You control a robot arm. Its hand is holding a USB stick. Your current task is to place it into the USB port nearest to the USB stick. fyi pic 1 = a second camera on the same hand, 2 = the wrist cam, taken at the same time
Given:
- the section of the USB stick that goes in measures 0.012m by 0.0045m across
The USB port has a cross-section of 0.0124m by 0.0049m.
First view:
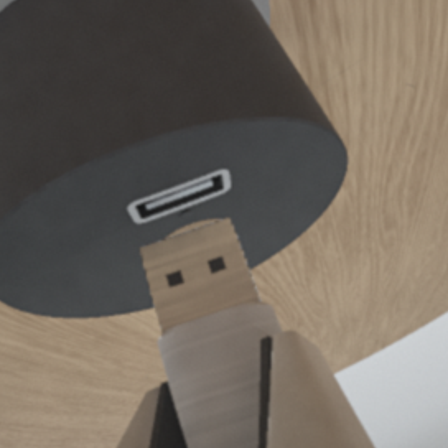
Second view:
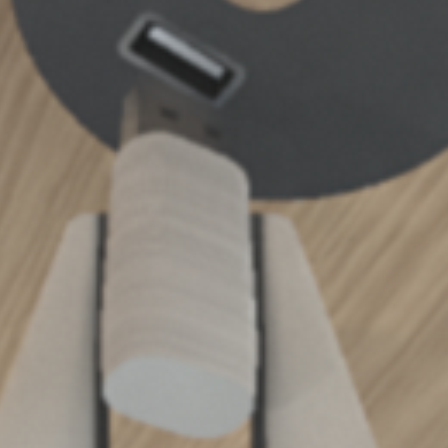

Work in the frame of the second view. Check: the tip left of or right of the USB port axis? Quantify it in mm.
0 mm
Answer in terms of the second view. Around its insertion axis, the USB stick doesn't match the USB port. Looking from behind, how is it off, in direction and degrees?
Counter-clockwise by 6°
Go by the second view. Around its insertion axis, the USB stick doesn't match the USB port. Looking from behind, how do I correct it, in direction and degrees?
Clockwise by 6°
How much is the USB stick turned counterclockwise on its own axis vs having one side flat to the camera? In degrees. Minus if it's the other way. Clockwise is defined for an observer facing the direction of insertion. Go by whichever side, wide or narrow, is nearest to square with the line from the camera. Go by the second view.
-28
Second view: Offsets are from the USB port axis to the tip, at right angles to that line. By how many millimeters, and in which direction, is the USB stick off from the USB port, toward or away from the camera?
2 mm away from the camera
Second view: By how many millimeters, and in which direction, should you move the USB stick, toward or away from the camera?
2 mm toward the camera
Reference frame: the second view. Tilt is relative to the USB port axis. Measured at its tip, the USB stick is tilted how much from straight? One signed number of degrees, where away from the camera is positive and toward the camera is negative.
-4°
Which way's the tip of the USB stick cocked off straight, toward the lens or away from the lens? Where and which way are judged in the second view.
Toward
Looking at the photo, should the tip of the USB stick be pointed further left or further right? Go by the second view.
It should be pointed further right.
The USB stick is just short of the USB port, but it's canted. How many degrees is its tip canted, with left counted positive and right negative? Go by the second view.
+3°
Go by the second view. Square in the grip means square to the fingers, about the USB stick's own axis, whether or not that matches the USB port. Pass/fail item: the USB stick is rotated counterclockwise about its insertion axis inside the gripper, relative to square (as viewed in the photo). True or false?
False
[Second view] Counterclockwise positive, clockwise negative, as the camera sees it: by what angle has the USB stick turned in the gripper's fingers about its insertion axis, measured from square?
-28°
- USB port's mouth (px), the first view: (180, 197)
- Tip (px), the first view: (187, 238)
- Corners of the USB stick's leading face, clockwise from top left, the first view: (137, 246), (229, 215), (234, 228), (148, 258)
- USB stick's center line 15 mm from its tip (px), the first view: (222, 346)
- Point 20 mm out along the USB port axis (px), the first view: (236, 329)
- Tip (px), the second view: (180, 106)
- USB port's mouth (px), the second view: (182, 61)
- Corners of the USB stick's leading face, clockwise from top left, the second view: (141, 71), (237, 113), (217, 141), (123, 100)
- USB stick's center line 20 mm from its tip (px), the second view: (179, 227)
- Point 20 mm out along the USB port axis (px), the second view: (172, 160)
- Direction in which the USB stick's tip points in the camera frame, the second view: [0.00, -0.67, 0.74]
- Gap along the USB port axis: 7 mm
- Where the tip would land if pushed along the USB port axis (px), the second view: (183, 76)
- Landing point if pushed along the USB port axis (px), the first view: (170, 195)
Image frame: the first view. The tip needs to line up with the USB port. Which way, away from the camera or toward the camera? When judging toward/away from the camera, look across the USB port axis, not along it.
Away
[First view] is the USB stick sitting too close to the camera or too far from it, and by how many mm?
too close to the camera, 2 mm
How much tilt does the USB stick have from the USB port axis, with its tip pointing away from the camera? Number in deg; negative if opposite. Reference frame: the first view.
+2
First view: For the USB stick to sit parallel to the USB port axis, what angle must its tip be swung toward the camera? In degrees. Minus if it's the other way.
+2
